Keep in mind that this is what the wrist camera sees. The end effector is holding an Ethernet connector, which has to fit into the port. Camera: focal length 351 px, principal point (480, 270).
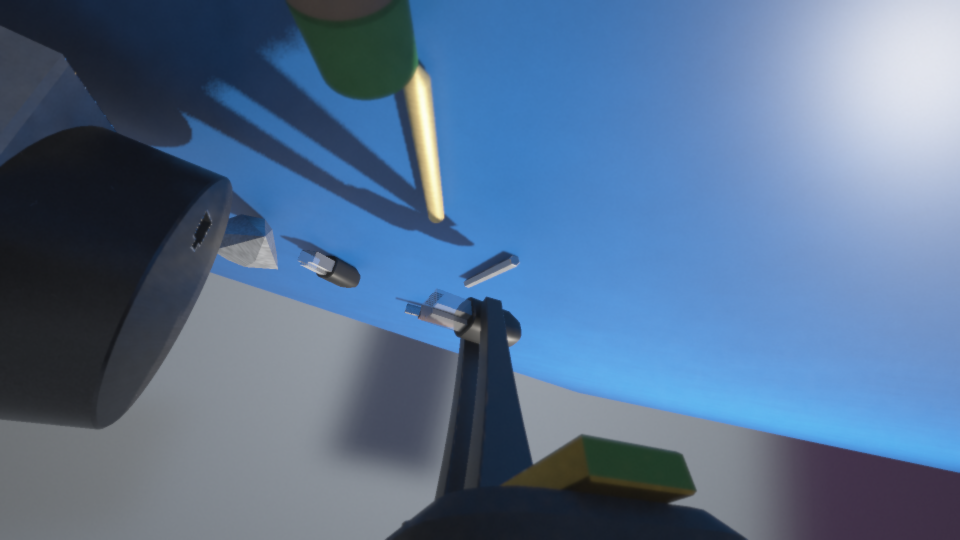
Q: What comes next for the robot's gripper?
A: Turn the Ethernet connector 31 degrees counterclockwise, as seen from its tail end. Then push it straight in.
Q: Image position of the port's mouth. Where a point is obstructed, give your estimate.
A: (203, 228)
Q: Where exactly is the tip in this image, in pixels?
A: (428, 304)
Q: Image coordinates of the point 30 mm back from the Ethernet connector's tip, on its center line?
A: (494, 327)
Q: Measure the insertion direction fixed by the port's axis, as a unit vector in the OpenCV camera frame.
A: [-0.82, -0.34, -0.46]
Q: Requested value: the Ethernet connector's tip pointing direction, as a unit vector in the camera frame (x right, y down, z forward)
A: [-0.80, -0.35, -0.48]
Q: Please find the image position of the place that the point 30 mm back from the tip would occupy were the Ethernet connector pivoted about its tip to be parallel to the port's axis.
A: (495, 326)
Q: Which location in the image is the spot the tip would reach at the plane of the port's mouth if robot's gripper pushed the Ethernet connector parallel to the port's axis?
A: (203, 228)
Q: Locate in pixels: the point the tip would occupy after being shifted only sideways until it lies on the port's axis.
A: (428, 304)
